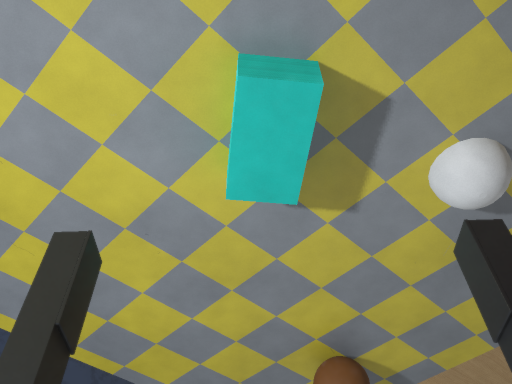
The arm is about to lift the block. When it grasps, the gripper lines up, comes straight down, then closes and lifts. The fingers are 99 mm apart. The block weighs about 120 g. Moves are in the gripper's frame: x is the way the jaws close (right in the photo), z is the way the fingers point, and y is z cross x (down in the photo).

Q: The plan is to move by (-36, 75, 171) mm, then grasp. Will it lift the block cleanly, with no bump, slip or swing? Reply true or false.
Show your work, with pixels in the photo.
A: Open fingertips: (131, 136) and (284, 131)
Their height above the table: 13 mm
Way in: a finger hits the block at (287, 138).
Answer: false
